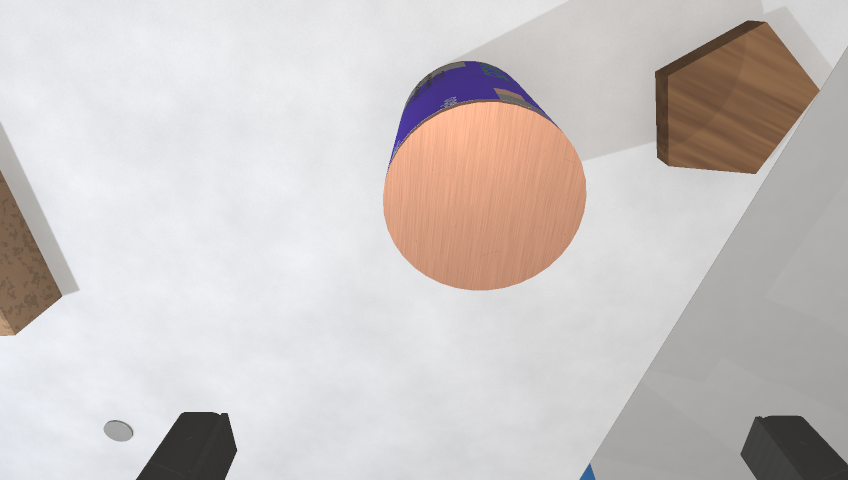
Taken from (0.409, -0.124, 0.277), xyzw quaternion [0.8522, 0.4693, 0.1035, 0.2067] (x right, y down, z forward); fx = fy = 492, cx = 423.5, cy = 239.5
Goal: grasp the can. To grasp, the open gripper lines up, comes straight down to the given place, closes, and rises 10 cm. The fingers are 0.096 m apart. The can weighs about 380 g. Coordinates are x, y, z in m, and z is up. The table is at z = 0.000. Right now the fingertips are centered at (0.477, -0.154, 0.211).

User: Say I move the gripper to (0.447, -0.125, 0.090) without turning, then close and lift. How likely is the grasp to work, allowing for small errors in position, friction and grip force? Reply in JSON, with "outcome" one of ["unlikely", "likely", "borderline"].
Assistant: {"outcome": "unlikely"}

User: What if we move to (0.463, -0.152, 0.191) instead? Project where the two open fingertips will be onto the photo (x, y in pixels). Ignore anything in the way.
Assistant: (230, 316) and (685, 317)

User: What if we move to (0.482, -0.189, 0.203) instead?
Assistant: (146, 475) and (575, 479)

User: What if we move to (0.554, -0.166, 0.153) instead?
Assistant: (413, 445) and (684, 447)
